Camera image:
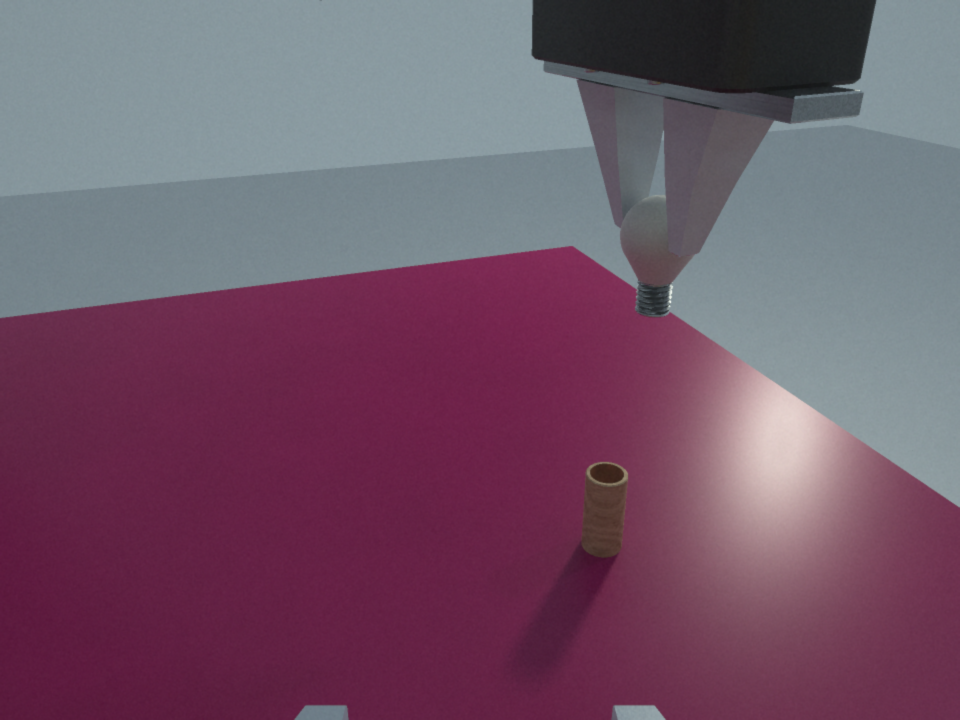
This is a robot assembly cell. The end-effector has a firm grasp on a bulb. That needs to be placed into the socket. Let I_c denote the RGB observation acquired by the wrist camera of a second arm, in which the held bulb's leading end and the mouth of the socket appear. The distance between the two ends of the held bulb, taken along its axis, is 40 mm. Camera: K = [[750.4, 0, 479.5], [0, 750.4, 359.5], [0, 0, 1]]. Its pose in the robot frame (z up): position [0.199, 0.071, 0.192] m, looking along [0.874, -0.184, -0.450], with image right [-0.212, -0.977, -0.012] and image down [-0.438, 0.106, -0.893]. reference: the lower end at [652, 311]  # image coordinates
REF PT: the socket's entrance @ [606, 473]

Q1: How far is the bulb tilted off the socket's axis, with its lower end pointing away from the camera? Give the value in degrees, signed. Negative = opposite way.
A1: 0

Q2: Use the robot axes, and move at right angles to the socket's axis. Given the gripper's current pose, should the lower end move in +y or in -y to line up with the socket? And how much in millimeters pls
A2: +y, 12 mm

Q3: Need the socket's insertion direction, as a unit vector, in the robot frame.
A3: [0.00, 0.00, -1.00]

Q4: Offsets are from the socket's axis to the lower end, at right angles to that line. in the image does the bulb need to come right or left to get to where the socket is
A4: left

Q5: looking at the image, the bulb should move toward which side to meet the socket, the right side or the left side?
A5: the left side

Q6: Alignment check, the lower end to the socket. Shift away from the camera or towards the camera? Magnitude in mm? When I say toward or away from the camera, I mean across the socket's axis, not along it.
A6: Towards, 6 mm

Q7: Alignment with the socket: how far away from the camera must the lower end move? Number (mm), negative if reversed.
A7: -6

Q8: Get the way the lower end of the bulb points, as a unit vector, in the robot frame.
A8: [0.00, 0.01, -1.00]

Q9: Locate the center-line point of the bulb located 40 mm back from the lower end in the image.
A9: [663, 196]

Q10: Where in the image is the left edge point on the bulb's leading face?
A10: [635, 310]

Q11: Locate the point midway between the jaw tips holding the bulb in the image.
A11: [654, 240]

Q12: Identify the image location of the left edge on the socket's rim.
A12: [589, 471]

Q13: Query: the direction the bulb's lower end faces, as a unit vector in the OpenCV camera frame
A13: [0.01, 0.90, 0.45]

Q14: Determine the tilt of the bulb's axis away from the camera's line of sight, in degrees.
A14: 68°

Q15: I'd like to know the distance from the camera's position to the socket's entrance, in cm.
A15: 29.2 cm

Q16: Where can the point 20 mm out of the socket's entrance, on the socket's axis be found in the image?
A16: [610, 428]

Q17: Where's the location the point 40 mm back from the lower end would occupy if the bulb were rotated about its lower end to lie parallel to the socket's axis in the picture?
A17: [663, 196]

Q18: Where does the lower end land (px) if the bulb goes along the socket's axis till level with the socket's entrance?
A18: [636, 467]
